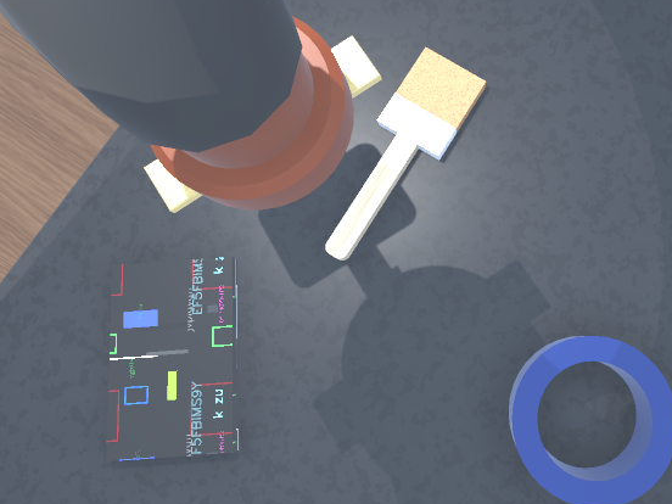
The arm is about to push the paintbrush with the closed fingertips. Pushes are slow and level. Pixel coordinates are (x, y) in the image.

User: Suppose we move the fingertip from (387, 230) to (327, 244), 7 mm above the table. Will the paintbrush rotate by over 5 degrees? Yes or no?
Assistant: Yes

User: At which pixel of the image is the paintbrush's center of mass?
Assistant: (410, 136)
